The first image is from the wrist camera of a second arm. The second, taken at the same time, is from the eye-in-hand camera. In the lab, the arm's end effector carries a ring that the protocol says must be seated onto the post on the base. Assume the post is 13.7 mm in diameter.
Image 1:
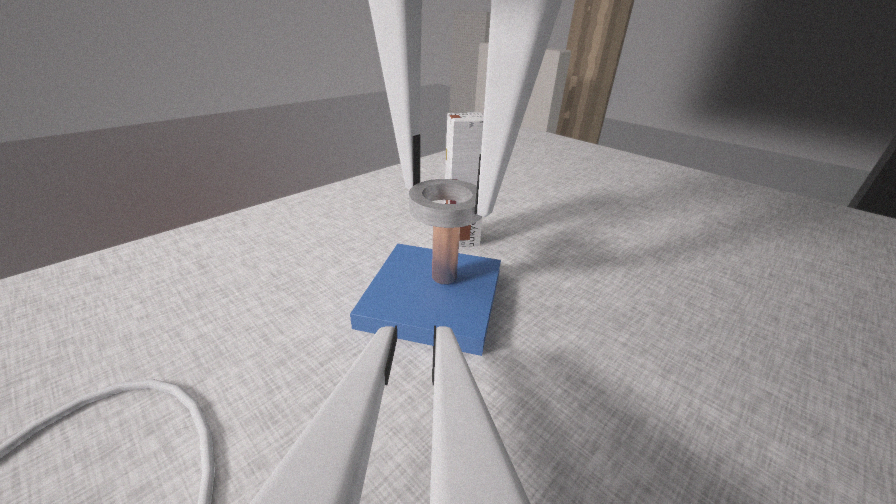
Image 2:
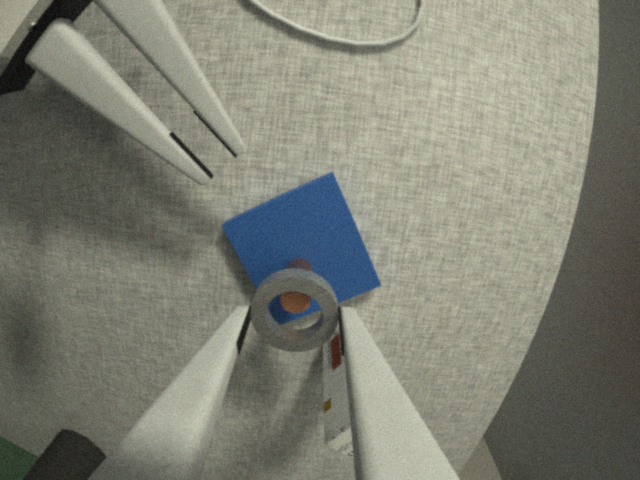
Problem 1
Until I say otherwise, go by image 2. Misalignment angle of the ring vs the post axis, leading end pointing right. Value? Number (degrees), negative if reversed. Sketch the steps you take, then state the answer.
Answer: Leading end at (295, 306)
10 mm back along its center line: (293, 318)
If it were straight, that would be at (294, 318)
The difference has a component of 0.0 px left
At about 2.44 px/mm, that's 0.0 / 2.44 = 0.0 mm
Its tail end leans asin(0.0 / 10) = 0° that way
Final answer: 0
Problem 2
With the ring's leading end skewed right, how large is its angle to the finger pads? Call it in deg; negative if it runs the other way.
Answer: 0
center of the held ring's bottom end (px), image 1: (446, 210)
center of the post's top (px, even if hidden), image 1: (446, 217)
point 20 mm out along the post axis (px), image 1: (448, 179)
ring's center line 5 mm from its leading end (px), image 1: (446, 200)
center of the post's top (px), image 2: (295, 302)
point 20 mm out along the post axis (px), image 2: (292, 326)
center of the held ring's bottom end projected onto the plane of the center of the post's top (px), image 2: (296, 302)
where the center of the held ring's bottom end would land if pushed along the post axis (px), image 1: (446, 217)
